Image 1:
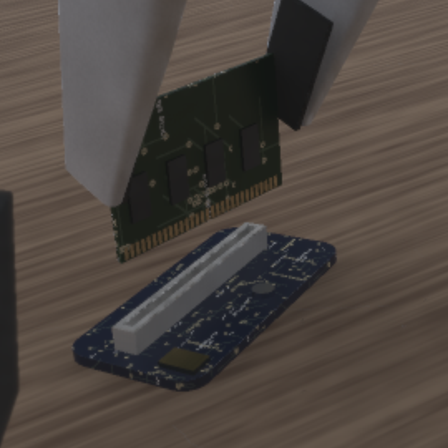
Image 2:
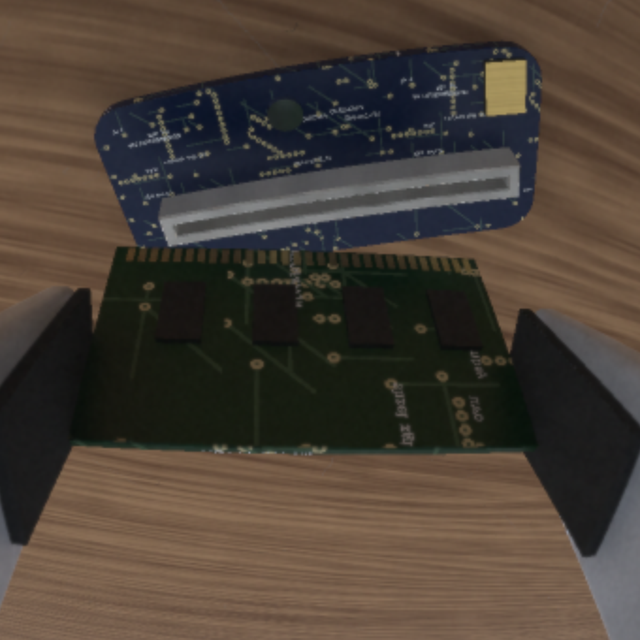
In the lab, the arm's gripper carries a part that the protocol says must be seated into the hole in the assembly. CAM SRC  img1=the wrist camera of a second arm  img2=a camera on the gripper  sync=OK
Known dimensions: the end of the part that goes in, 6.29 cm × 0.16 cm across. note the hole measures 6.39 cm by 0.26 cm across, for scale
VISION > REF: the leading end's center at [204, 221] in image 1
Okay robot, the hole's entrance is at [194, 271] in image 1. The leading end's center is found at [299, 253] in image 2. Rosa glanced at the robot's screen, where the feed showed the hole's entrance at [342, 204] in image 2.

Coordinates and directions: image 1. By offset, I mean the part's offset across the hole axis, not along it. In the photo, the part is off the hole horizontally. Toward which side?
The right side

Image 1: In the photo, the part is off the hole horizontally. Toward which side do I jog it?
The left side

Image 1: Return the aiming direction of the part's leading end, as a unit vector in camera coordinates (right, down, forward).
[0.09, 0.89, 0.46]

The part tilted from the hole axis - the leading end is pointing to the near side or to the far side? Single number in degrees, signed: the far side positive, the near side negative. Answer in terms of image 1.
0

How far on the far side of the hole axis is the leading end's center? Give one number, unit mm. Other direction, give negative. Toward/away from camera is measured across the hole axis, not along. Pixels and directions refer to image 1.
7.6

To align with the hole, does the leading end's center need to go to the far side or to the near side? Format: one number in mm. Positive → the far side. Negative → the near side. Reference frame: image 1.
-7.6

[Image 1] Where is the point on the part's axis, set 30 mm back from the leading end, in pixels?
[194, 118]

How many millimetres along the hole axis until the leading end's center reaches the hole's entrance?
11.4 mm

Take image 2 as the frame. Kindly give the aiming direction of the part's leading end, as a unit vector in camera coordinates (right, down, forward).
[0.02, -0.73, 0.68]

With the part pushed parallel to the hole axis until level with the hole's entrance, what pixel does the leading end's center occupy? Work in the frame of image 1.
[208, 258]

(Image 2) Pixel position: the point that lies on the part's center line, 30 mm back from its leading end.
[309, 392]

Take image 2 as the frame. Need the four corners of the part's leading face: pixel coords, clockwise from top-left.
[122, 246], [468, 257], [466, 264], [123, 253]

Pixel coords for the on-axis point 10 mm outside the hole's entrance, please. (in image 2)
[348, 237]

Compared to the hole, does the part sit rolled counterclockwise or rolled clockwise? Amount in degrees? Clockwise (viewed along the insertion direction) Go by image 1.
Clockwise, 13°

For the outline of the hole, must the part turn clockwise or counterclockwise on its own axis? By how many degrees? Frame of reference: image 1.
Counterclockwise, 13°

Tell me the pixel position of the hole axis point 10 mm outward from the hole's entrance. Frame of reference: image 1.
[191, 239]

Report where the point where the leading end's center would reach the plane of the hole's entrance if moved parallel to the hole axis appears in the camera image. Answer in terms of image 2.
[296, 214]

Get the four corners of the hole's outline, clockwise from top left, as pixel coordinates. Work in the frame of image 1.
[124, 323], [247, 225], [255, 227], [132, 325]

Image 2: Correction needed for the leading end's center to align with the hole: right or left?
Right

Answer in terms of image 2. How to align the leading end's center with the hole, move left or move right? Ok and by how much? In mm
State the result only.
Right, 8.6 mm
